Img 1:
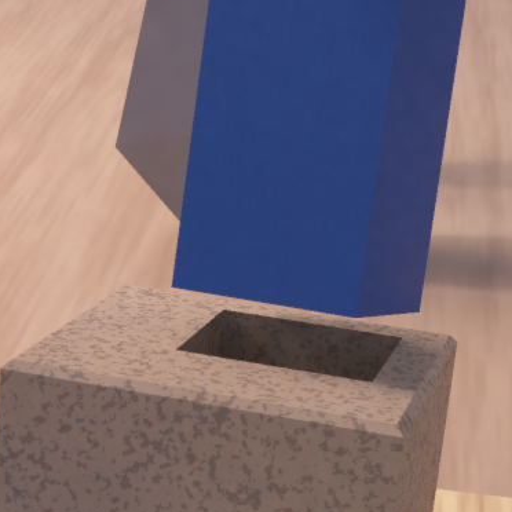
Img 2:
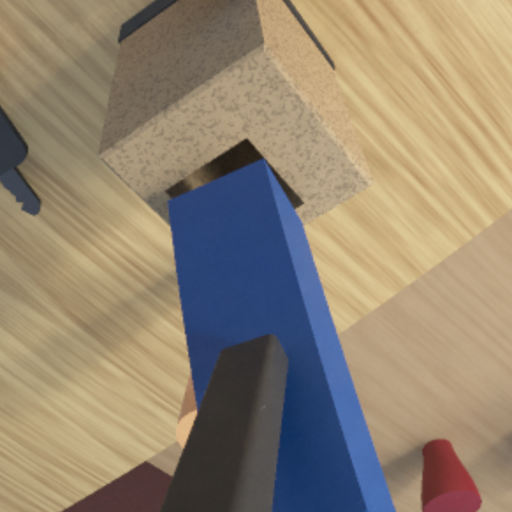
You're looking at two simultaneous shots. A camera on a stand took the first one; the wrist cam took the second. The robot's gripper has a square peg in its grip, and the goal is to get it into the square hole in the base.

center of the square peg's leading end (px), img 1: (298, 300)
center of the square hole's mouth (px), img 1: (293, 343)
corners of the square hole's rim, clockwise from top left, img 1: (175, 349), (223, 309), (402, 337), (371, 382)
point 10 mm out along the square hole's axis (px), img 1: (302, 266)
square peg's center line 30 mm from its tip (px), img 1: (331, 60)
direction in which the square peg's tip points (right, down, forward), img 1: [-0.12, 0.98, 0.13]
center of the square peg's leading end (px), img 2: (237, 212)
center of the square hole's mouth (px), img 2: (235, 197)
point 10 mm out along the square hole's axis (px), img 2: (238, 223)
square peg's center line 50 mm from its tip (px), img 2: (280, 396)
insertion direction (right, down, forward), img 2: [-0.18, -0.52, 0.84]
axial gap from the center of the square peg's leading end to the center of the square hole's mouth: 5.7 mm
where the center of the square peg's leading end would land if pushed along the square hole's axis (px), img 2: (235, 197)
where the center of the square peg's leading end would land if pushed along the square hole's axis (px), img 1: (293, 343)

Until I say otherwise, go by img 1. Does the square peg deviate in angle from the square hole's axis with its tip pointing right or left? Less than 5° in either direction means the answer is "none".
none

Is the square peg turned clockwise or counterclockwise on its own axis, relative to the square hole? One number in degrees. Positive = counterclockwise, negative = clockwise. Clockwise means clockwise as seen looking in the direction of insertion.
-11

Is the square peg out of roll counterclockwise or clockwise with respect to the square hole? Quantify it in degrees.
clockwise, 11°

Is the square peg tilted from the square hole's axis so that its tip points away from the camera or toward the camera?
toward

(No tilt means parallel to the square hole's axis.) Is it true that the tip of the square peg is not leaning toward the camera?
No

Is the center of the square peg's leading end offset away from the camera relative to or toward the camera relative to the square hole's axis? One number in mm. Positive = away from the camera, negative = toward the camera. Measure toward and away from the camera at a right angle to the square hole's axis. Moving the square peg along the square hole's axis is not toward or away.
0.0

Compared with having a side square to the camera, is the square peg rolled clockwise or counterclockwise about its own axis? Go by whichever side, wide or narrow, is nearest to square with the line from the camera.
clockwise
